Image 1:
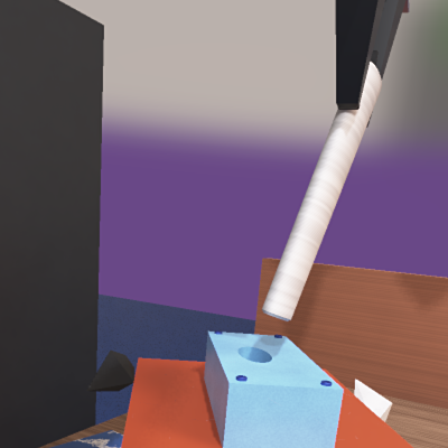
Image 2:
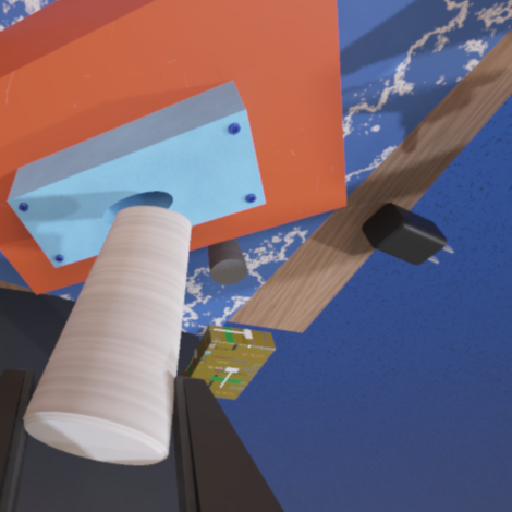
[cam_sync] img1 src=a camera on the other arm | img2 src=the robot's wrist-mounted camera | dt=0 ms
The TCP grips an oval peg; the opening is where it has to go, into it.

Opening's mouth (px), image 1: [254, 354]
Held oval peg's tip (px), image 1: [275, 316]
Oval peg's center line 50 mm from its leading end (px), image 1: [317, 209]
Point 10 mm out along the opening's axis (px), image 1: [256, 334]
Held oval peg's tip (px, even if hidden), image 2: [153, 220]
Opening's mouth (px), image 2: [137, 209]
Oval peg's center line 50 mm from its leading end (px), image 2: [134, 287]
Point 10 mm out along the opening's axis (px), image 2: [137, 222]
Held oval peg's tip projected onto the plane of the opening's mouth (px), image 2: [151, 192]
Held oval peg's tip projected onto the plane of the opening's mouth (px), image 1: [270, 359]
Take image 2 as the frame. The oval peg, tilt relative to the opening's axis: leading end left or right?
Right
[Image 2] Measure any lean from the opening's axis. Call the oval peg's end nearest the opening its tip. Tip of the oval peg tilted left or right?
Right
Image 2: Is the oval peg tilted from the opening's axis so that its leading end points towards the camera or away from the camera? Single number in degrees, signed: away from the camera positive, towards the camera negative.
14
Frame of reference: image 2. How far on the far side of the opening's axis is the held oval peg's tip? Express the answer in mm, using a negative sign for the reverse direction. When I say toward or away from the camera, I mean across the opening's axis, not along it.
-9
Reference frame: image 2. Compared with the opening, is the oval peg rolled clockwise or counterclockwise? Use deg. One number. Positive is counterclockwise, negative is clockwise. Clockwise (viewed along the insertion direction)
-25
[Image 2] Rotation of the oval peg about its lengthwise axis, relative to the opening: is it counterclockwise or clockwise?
Clockwise
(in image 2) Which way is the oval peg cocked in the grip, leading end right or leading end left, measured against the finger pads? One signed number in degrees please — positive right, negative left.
10
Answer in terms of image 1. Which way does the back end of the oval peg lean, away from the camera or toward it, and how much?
Away from the camera, 7 degrees.
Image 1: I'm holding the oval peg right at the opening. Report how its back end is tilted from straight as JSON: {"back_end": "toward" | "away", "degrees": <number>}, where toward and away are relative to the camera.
{"back_end": "away", "degrees": 7}
